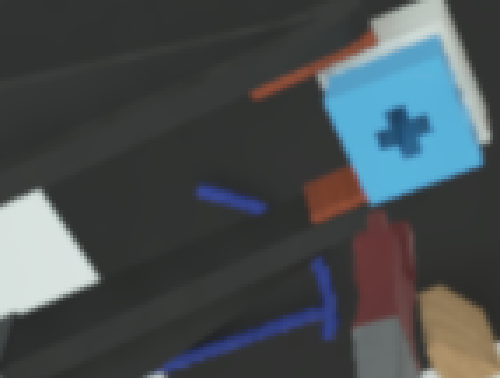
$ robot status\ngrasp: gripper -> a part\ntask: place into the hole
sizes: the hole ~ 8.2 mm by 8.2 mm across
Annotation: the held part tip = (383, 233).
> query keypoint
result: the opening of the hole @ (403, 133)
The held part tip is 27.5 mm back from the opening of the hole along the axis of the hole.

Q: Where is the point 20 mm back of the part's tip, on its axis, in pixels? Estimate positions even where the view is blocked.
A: (386, 314)
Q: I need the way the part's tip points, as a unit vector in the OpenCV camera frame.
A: [-0.02, -0.54, 0.84]
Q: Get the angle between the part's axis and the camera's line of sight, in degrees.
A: 28
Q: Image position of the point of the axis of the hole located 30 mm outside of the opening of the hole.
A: (404, 223)
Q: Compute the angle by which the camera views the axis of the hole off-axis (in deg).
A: 22
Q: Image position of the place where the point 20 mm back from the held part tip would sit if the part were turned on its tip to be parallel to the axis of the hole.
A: (381, 311)
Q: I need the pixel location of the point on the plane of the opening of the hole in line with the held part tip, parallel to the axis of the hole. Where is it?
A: (385, 149)
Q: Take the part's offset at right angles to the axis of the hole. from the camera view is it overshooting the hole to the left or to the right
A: to the left
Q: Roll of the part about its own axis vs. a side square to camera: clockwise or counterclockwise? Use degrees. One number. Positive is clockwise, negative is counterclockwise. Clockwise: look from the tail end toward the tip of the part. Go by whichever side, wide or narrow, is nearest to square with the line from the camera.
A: -15
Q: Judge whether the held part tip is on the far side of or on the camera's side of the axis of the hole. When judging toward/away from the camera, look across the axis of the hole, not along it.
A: far side
